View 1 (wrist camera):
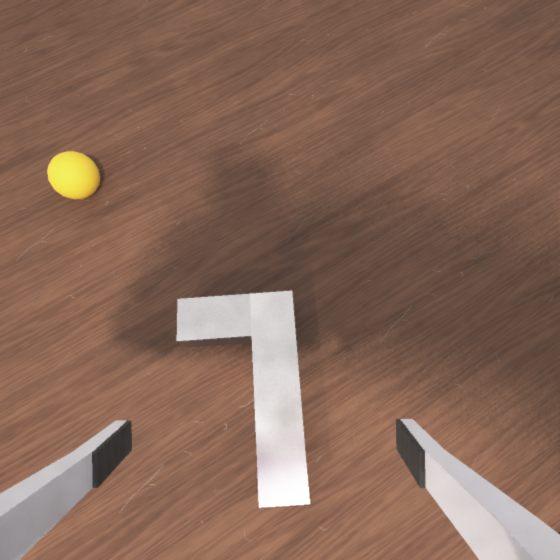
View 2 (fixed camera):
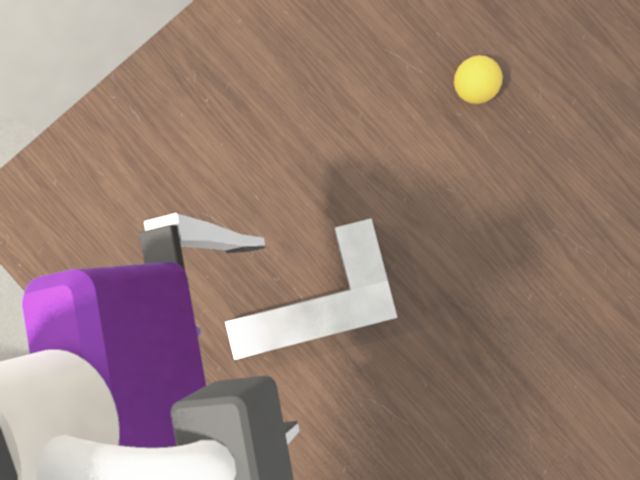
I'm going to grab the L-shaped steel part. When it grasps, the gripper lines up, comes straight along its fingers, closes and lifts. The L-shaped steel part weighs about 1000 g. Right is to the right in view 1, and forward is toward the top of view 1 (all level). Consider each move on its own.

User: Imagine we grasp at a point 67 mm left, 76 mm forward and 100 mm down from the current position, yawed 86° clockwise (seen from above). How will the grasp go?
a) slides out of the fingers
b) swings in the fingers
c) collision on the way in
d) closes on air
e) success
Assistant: a

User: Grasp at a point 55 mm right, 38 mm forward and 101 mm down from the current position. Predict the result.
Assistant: A finger hits the L-shaped steel part on the way in.

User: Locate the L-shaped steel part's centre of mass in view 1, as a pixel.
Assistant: (260, 370)

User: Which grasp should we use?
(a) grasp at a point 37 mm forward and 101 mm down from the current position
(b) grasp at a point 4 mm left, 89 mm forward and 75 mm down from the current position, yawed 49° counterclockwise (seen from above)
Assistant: (a)

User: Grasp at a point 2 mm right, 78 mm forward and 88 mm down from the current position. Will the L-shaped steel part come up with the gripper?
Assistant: No.

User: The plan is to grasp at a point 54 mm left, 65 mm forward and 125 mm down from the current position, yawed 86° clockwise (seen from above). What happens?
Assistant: A finger hits the table on the way in.
